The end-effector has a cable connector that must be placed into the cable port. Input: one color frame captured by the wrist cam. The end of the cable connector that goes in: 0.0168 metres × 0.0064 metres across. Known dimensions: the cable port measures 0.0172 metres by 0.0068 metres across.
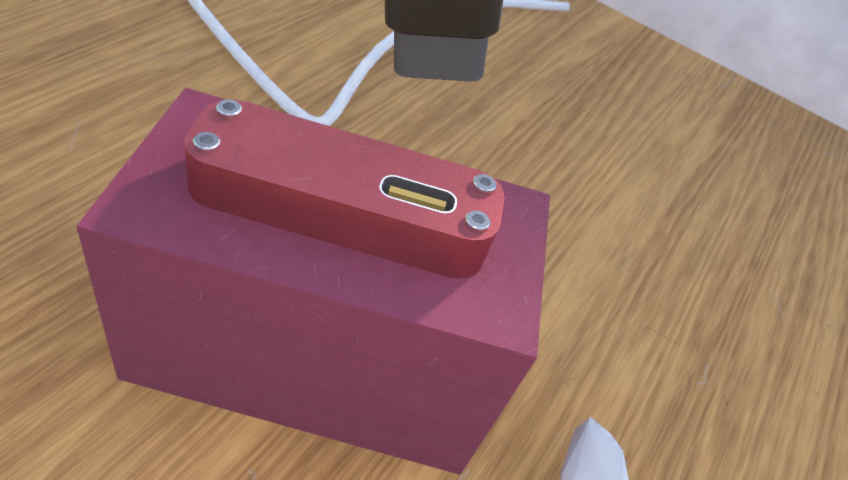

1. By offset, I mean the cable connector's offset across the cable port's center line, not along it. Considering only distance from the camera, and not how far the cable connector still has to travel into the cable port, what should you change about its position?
Move it farther from the camera

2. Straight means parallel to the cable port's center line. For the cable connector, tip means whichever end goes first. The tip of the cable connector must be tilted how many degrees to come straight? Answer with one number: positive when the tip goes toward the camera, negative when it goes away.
+5.0°

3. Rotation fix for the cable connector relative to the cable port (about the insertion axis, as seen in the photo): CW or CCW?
CW

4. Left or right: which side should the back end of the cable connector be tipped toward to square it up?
Right

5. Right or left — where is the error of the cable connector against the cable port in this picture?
Left
